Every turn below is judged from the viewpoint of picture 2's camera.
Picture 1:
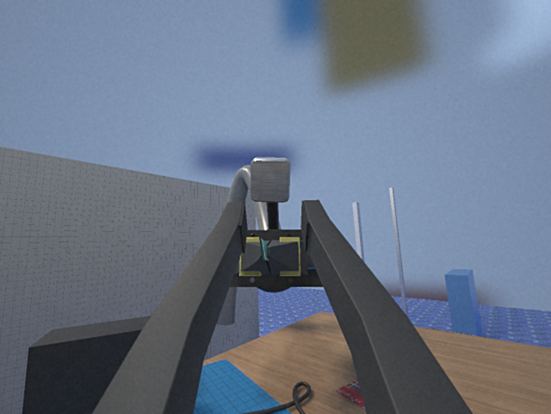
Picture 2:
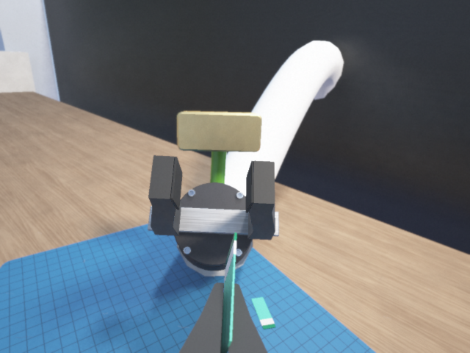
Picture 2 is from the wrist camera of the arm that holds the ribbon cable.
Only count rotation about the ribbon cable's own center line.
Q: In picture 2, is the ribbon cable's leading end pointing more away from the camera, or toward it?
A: Away
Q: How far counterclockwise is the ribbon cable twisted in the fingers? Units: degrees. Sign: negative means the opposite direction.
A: -11
